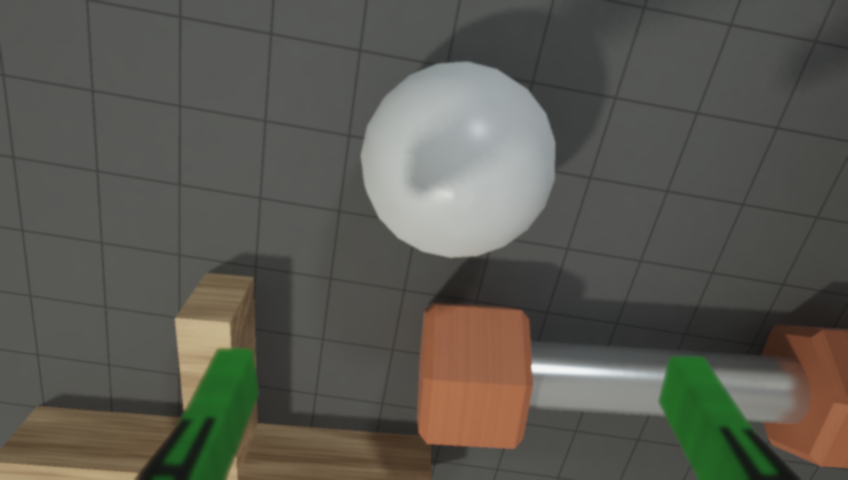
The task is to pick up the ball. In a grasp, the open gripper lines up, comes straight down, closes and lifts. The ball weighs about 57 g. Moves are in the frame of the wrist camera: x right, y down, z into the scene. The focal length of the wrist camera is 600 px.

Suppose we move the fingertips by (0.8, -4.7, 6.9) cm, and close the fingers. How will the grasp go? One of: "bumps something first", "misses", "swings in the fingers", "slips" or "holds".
holds

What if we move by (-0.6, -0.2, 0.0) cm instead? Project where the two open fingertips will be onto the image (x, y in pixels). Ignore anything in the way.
(226, 358) and (632, 366)
